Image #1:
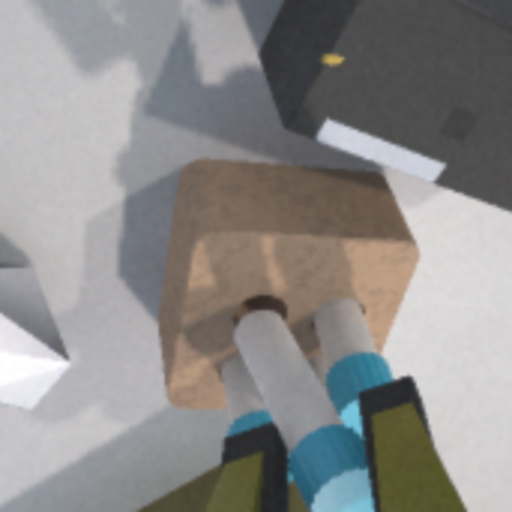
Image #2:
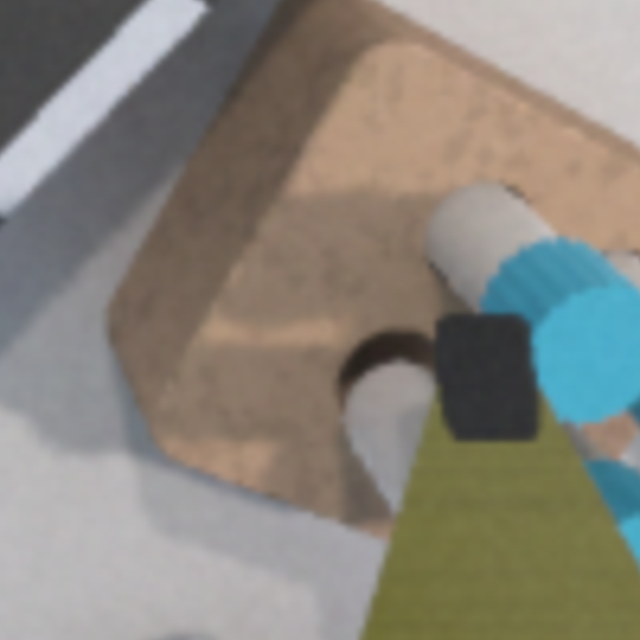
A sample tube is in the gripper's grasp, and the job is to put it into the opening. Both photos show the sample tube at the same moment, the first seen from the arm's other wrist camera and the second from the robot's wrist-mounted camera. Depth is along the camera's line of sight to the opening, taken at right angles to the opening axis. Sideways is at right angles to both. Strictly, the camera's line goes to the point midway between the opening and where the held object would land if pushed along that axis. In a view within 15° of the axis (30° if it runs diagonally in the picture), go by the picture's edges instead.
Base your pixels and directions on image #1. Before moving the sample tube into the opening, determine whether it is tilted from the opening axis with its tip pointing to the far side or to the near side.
Far side

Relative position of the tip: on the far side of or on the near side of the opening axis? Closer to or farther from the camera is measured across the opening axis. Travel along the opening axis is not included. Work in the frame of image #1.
Near side

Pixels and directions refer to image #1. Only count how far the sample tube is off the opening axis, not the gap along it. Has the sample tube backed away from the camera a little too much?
No

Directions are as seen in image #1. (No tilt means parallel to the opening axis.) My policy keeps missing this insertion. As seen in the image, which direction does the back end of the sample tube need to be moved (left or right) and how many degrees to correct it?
Left, 9 degrees

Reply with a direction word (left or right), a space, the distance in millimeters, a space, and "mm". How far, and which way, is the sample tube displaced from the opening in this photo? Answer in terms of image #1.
left 1.1 mm

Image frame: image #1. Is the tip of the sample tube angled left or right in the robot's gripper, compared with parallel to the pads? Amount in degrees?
Left, 15°
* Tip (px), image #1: (258, 329)
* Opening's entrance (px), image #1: (260, 315)
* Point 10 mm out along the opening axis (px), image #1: (268, 349)
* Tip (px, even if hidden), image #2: (394, 412)
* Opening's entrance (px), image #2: (392, 380)
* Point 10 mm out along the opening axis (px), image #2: (424, 424)
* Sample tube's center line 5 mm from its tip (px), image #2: (405, 427)
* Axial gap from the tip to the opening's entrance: 5.2 mm
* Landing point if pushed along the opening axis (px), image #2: (378, 389)
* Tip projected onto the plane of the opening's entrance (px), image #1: (254, 312)

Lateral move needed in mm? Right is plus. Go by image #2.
1.7 mm

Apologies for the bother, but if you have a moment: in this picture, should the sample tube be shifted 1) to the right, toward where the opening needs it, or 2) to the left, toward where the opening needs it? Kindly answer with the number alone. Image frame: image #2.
1
